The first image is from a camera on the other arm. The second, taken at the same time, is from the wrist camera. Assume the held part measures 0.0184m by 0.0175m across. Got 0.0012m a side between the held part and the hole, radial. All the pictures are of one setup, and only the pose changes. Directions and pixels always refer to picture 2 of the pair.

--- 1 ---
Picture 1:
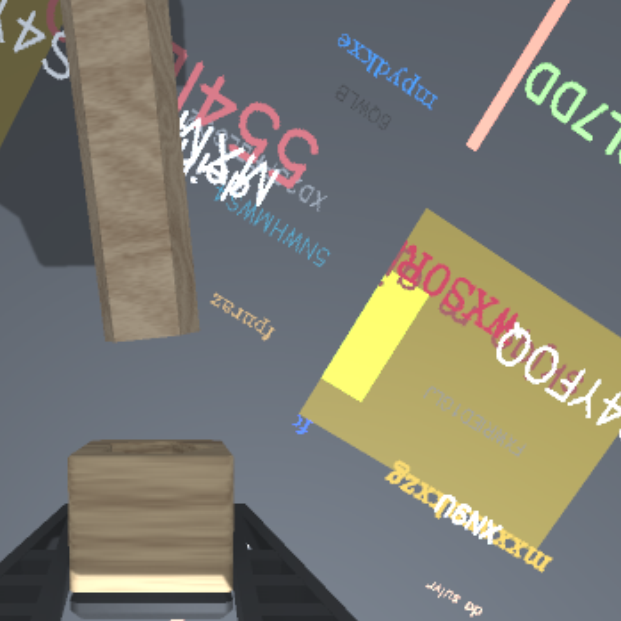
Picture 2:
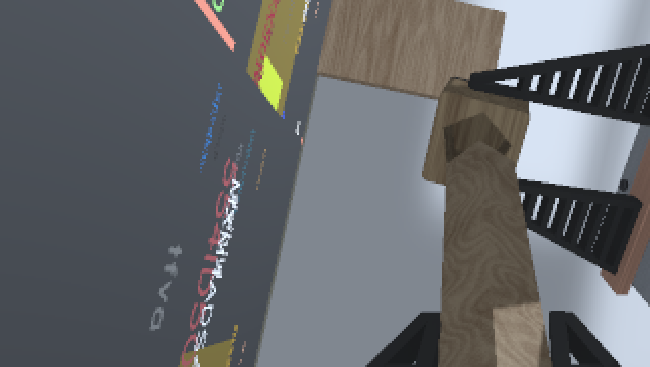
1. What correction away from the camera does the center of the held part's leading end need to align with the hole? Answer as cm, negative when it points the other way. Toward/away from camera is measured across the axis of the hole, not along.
0.0

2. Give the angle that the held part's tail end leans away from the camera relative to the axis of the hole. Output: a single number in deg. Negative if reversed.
6
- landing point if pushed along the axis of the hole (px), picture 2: (485, 151)

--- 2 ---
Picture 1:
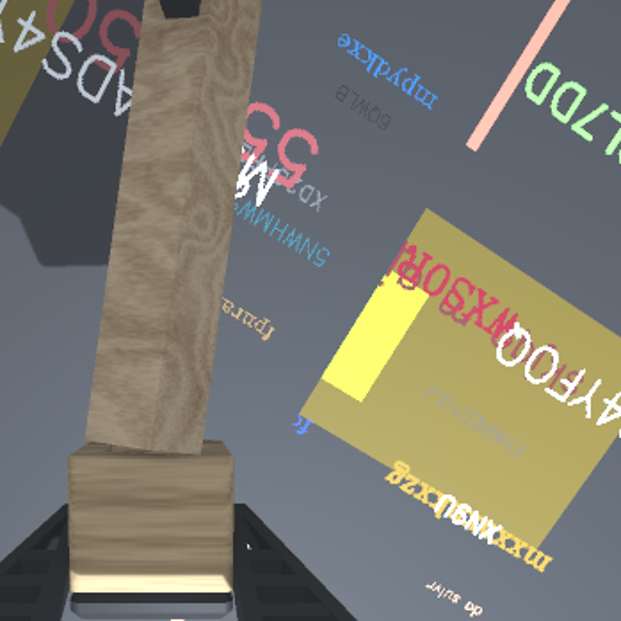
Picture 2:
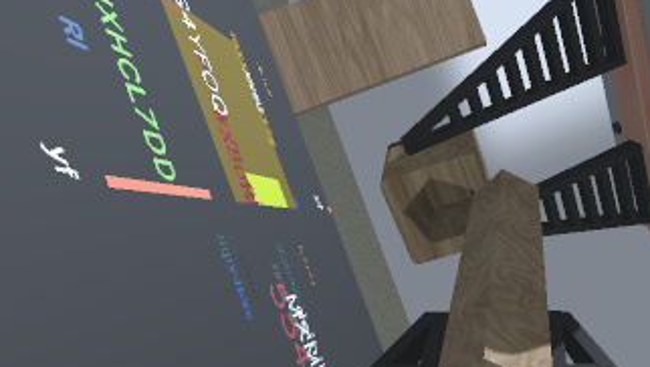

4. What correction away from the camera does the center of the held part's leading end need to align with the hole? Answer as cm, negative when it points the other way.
0.3

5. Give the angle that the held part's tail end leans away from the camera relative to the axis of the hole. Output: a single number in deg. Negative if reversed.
-7
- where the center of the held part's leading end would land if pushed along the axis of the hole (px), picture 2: (506, 197)

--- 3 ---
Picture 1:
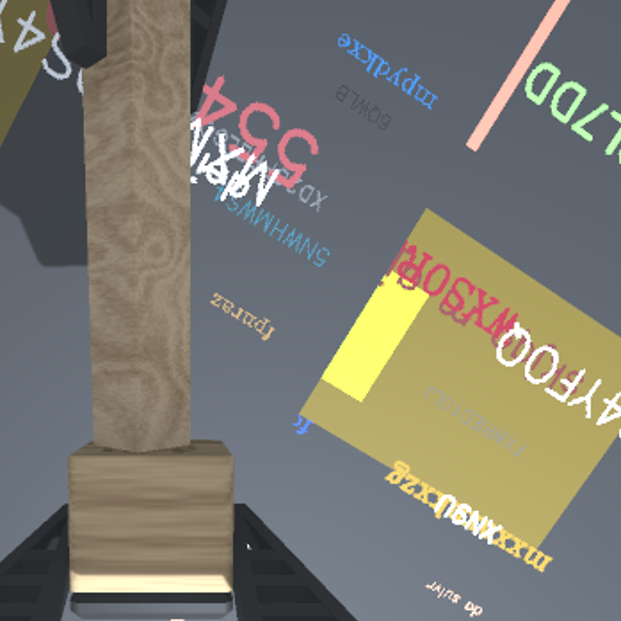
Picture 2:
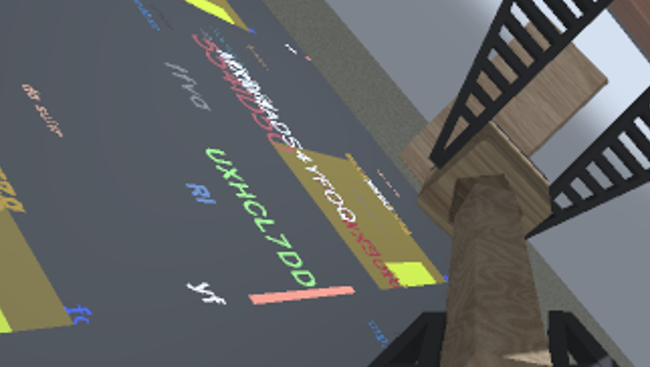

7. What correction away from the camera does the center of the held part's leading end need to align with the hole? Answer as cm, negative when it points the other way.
-0.1

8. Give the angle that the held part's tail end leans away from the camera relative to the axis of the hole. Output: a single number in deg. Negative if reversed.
-4
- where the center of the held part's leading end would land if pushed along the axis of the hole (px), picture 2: (489, 212)

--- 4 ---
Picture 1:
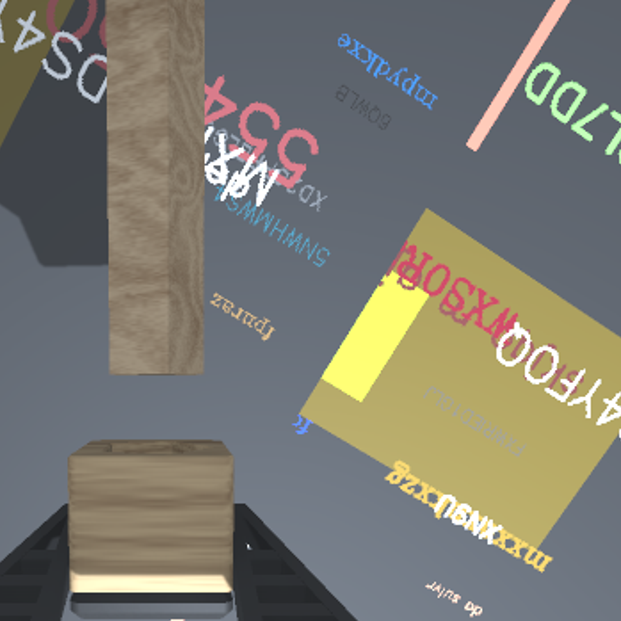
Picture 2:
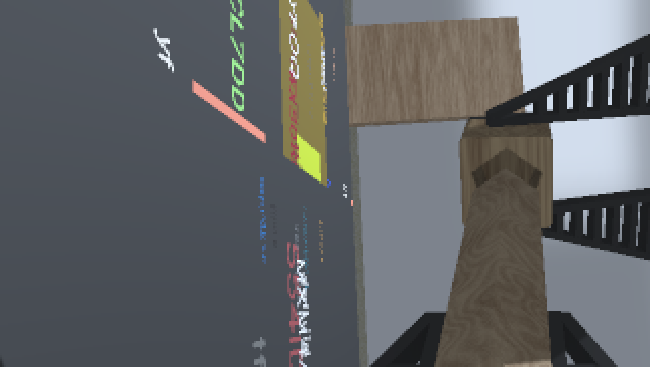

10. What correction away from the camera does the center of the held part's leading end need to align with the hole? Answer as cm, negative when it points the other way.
0.0

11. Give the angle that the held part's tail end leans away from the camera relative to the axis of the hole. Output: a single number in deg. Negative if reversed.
0
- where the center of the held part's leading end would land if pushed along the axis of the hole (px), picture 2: (506, 184)

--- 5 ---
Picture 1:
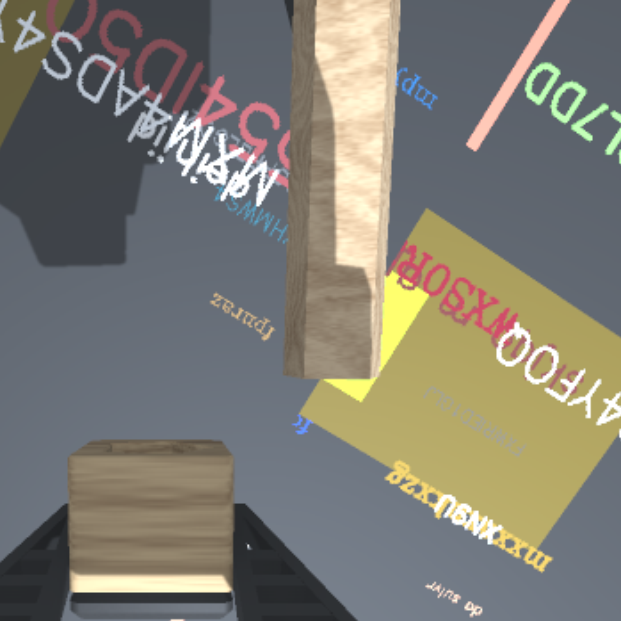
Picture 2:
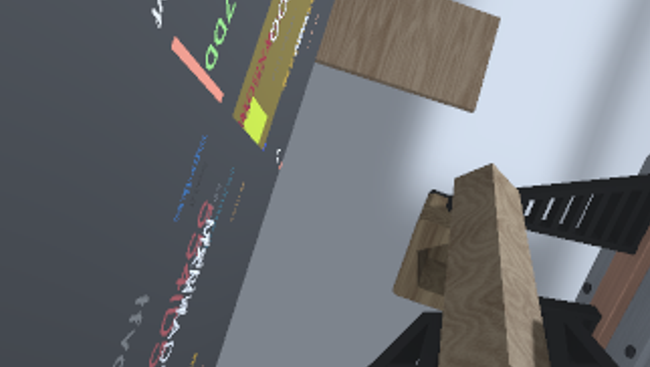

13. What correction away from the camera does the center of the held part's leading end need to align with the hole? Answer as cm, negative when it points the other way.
3.4

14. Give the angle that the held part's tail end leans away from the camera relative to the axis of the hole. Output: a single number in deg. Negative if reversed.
1
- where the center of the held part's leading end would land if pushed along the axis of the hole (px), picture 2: (487, 178)
